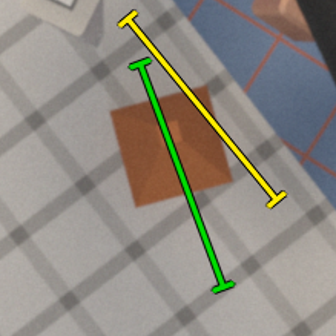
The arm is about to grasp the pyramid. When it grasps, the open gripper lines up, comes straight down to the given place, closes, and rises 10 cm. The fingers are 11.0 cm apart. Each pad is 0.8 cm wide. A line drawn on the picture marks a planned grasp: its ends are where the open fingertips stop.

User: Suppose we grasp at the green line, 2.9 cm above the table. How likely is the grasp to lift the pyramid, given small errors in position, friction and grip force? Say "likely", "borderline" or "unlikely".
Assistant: likely
